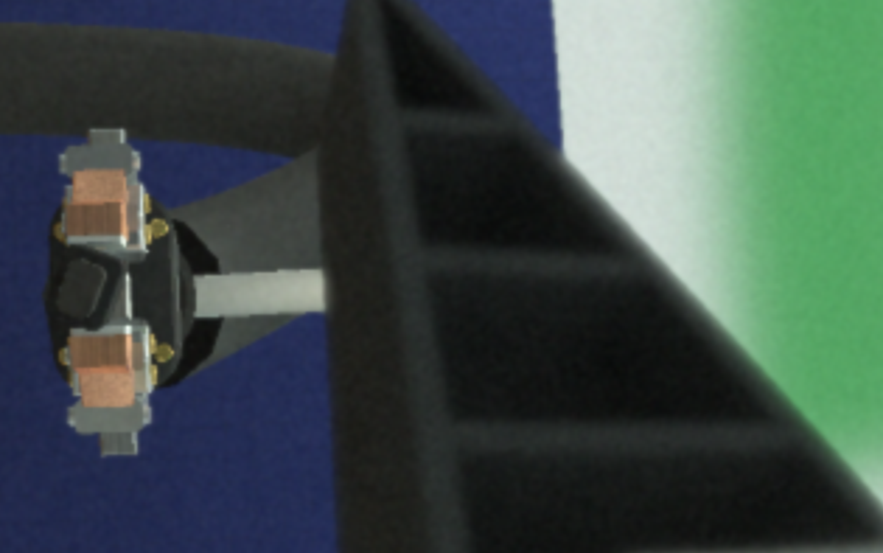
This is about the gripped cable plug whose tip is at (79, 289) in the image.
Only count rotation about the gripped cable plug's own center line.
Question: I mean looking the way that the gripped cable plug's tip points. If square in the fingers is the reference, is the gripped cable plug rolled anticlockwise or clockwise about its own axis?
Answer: anticlockwise
